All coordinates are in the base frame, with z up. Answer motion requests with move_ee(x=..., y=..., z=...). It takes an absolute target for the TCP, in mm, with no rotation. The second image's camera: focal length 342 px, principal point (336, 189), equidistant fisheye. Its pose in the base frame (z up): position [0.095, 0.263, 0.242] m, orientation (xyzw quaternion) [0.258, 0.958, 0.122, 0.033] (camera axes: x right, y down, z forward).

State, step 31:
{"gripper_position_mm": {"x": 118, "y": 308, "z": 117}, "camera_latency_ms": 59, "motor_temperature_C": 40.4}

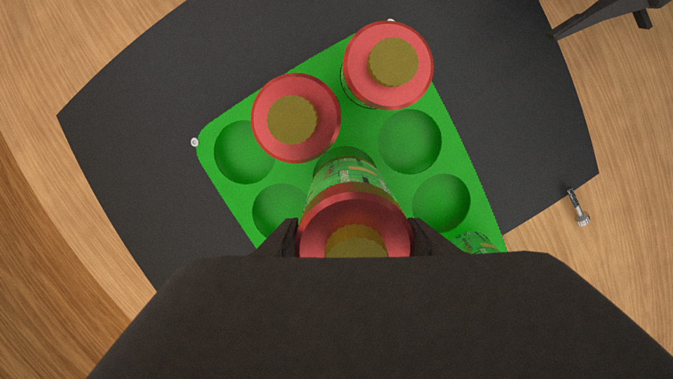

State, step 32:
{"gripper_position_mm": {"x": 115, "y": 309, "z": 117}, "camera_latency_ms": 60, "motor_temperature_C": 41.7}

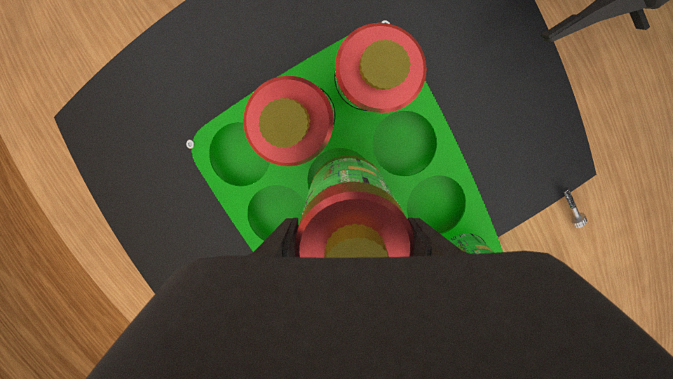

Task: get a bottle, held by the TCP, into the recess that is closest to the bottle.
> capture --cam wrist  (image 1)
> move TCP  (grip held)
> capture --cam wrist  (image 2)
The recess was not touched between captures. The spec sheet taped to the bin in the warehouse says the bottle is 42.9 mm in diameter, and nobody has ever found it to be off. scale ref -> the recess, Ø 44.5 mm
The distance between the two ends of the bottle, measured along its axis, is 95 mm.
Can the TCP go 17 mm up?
move_ee(x=115, y=309, z=134)
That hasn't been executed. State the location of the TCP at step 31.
{"x": 118, "y": 308, "z": 117}
